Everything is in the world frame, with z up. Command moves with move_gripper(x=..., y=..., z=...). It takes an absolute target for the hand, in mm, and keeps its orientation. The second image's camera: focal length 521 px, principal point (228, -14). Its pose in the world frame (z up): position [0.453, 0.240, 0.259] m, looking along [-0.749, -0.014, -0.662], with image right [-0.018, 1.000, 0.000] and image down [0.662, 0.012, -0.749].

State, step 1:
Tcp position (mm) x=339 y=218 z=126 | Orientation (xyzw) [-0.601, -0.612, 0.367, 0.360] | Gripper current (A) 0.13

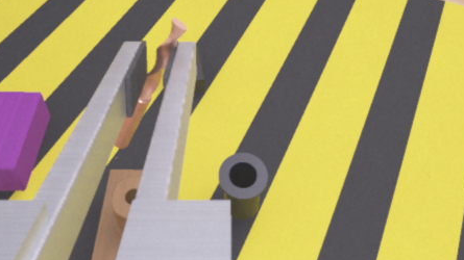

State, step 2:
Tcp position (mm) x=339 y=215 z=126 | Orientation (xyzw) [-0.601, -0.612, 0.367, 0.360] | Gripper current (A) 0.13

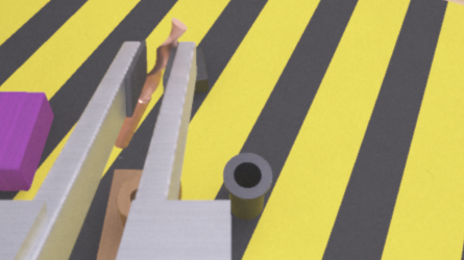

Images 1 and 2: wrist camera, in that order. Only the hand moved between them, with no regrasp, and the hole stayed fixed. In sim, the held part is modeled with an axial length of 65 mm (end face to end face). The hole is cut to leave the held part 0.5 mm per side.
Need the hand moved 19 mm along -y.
move_gripper(x=339, y=196, z=126)
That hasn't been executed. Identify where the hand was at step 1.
x=339 y=218 z=126
